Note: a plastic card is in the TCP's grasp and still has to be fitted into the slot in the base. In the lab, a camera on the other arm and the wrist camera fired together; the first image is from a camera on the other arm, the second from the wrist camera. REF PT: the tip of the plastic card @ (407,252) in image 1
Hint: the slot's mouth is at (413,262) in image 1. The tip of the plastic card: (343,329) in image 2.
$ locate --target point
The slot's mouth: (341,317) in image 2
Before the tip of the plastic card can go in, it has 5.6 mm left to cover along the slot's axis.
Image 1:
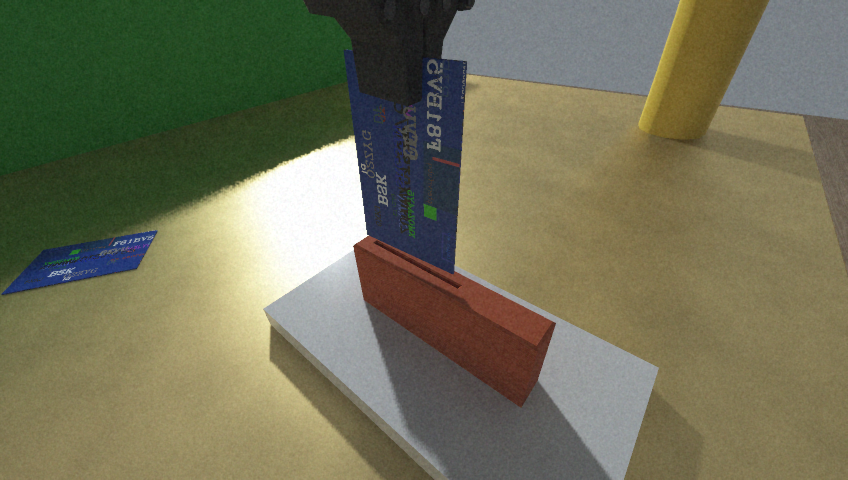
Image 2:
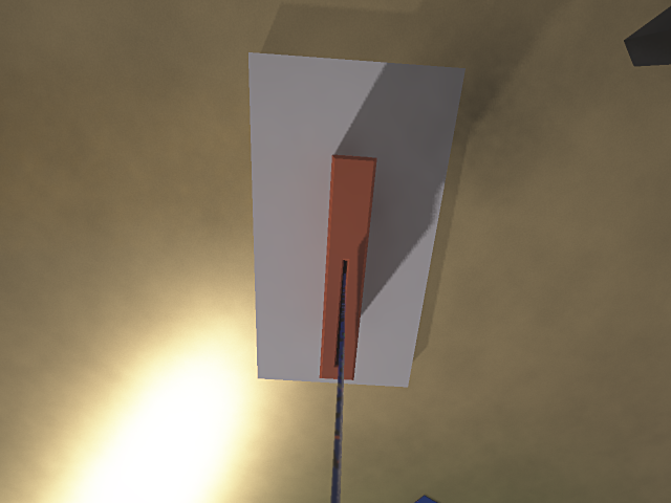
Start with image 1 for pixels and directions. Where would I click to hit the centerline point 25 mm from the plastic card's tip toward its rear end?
(405,208)

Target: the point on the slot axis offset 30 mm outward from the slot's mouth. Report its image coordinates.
(410,211)

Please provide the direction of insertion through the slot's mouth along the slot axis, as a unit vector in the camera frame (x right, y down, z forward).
[0.03, 0.80, 0.61]

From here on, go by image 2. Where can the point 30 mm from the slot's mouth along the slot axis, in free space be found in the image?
(341,362)

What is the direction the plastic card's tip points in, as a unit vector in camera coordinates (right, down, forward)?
[0.05, -0.31, 0.95]

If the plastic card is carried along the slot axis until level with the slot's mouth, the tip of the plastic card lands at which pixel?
(343,322)

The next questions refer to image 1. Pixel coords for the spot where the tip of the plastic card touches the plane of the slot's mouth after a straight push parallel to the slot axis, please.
(407,261)

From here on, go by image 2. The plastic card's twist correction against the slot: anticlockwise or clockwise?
The twist correction is clockwise.

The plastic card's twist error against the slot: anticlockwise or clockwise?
The twist error is anticlockwise.

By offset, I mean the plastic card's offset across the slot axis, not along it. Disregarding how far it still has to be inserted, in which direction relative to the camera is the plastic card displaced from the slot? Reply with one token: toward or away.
away

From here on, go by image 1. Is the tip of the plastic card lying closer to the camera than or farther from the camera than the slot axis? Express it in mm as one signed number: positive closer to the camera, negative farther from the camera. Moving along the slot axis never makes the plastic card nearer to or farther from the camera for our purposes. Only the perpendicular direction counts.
-1
